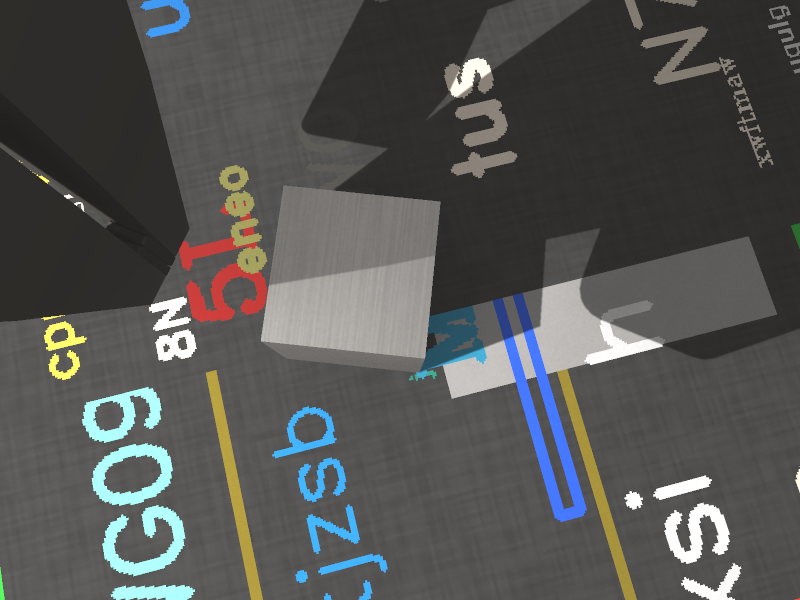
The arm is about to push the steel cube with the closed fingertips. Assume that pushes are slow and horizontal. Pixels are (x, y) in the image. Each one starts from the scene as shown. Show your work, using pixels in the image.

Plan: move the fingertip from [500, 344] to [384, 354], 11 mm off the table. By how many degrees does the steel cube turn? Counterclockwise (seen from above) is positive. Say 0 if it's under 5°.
Center of mass: [356, 286]
Looking along the push, its line passes 18 mm left of the center of mass.
Pushing on the left turns it clockwise.
Answer: -22

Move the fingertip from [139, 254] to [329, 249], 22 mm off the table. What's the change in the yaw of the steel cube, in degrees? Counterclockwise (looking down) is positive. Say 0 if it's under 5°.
Center of mass: [356, 286]
Looking along the push, its line passes 10 mm left of the center of mass.
Pushing on the left turns it clockwise.
Answer: -17

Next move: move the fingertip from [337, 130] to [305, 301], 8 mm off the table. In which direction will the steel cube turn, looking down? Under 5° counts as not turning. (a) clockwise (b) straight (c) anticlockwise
Center of mass: [356, 286]
Looking along the push, its line passes 15 mm right of the center of mass.
Pushing on the right turns it counterclockwise.
Answer: c

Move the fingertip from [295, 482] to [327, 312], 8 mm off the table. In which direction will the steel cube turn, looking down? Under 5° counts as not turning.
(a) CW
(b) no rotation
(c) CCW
Center of mass: [356, 286]
Looking along the push, its line passes 8 mm left of the center of mass.
Pushing on the left turns it clockwise.
Answer: a

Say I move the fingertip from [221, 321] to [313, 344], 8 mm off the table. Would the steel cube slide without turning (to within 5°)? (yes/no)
Center of mass: [356, 286]
Looking along the push, its line passes 17 mm right of the center of mass.
Pushing on the right turns it counterclockwise.
Answer: no
